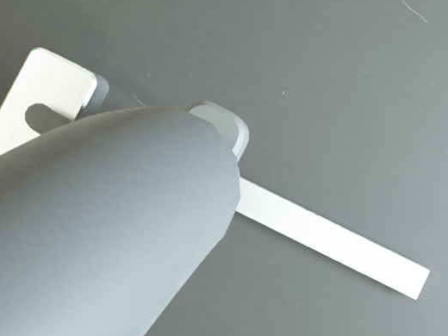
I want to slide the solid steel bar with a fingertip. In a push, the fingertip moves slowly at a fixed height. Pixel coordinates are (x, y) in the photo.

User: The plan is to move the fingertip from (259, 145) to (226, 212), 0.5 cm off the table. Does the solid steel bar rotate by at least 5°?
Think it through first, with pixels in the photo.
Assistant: In the photo, it goes mostly down.
The center of mass is at (326, 236).
The push's line passes left of the center of mass.
Pushing down, left of the center of mass, turns it counterclockwise.
Answer: Yes.
